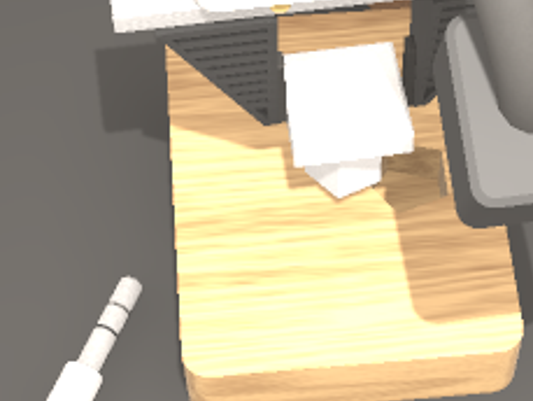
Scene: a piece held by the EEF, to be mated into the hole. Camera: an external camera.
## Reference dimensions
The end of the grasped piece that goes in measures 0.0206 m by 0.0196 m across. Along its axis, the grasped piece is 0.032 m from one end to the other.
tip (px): (344, 166)
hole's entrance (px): (407, 175)
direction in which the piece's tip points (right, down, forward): [-0.03, 0.56, 0.83]
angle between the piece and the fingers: 5 degrees
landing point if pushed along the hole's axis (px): (344, 180)
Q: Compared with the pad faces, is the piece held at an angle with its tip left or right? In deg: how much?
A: 0 degrees
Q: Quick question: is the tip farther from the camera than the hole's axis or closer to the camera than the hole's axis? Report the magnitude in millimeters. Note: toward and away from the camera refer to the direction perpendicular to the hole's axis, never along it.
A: closer, 2.5 mm
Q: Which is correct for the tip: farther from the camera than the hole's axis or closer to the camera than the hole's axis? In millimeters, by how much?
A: closer, 2.5 mm
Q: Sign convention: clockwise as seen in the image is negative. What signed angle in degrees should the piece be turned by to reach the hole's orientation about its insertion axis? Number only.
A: -4
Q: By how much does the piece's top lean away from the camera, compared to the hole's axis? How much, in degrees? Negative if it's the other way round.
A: 3
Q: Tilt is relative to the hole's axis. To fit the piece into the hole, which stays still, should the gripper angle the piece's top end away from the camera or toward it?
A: Angle the top end 3 degrees toward the camera.
